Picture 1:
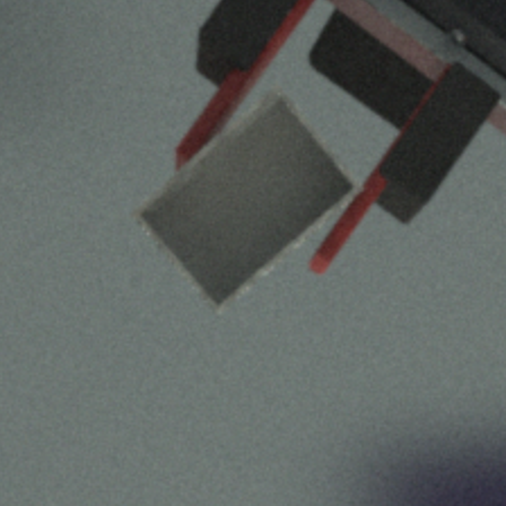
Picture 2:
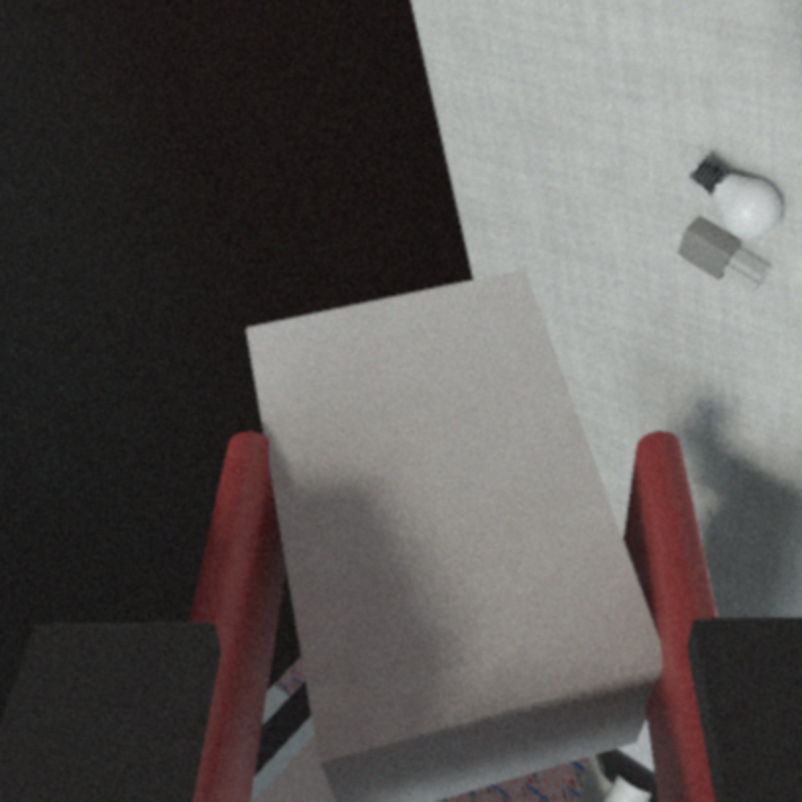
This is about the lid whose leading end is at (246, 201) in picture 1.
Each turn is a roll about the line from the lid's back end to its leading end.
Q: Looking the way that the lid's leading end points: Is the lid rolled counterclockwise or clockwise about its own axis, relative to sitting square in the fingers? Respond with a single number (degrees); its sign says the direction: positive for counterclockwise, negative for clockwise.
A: 14.2
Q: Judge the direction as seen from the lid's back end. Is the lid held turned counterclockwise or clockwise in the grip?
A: counterclockwise
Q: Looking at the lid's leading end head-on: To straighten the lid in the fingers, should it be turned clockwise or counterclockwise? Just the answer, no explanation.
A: counterclockwise
